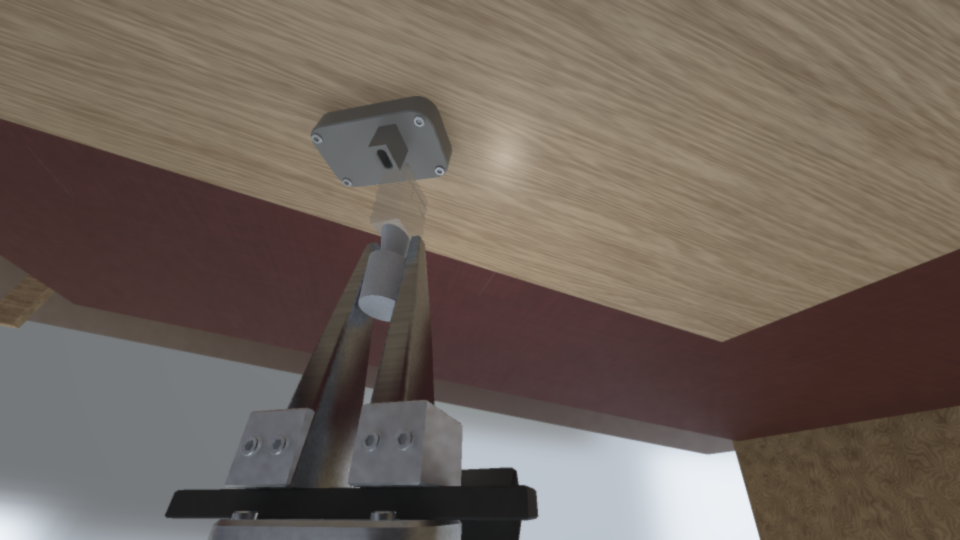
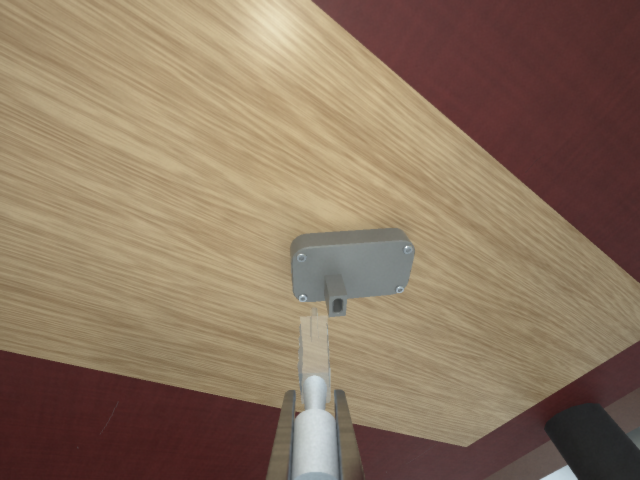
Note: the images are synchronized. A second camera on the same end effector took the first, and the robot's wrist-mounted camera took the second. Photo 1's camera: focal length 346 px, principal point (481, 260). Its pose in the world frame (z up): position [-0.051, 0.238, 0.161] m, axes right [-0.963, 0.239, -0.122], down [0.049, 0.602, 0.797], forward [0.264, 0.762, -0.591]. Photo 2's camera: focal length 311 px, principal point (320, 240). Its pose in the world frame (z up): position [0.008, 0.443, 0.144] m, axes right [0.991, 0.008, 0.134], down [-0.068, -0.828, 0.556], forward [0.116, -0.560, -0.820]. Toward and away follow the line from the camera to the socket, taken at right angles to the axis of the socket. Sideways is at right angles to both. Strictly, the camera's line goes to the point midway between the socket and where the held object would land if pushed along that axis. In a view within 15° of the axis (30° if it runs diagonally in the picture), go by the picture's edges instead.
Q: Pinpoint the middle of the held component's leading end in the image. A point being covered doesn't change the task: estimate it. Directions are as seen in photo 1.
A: (408, 170)
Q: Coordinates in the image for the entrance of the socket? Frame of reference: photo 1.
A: (384, 159)
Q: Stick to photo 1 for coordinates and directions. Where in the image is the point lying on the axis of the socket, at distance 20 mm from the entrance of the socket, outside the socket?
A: (371, 187)
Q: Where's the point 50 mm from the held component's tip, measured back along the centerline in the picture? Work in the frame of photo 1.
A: (392, 257)
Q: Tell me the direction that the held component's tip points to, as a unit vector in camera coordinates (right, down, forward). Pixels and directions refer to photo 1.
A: [0.00, -0.81, 0.58]
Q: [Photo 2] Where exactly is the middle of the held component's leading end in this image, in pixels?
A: (314, 313)
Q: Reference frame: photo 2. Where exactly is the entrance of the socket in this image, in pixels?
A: (337, 306)
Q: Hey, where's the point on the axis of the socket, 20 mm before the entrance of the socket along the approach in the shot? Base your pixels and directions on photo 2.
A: (345, 337)
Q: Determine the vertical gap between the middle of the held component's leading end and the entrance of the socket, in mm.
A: 6.4 mm
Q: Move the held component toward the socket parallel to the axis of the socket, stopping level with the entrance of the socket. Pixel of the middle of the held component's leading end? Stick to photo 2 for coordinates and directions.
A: (312, 304)
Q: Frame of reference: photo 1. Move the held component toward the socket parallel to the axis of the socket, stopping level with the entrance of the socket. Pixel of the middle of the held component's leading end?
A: (412, 161)
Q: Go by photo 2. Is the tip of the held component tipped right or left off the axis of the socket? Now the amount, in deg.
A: Right, 6°
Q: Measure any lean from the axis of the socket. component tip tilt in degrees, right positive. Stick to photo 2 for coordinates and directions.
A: 6
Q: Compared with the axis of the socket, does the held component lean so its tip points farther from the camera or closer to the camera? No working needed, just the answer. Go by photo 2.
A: Farther
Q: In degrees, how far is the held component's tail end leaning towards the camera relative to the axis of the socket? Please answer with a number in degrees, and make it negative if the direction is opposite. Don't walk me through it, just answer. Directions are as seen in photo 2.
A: 4
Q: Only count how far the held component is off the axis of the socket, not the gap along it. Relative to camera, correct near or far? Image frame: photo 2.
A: Far
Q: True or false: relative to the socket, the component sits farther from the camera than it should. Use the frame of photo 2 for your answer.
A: False
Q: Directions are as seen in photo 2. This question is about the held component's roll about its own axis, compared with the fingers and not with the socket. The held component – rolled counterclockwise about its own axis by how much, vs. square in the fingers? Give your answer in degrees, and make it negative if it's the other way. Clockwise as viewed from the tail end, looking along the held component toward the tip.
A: 2
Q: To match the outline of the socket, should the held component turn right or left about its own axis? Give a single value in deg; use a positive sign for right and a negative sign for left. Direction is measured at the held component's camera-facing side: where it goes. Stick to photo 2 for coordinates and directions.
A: 2
